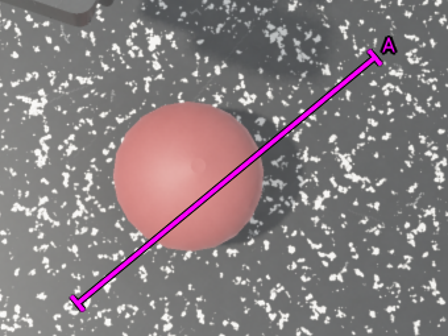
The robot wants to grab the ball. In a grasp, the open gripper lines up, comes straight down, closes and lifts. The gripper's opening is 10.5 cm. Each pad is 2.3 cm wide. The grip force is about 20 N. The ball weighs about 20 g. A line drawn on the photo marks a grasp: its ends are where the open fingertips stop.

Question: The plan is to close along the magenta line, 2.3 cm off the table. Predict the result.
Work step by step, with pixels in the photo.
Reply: Open fingertips: [77, 303] and [374, 57]
Way in: clear.
The fingers overlap it by 1.7 cm from their tips.
Width at the pads: 3.9 cm
Once gripped, the pads press on it about 10° from head-on.
Weight: about 20 g
Center of mass: [187, 175], 0.7 cm horizontally from the middle of where it's gripped
The pads can hold that.
Answer: It's held firmly, and lifts cleanly.
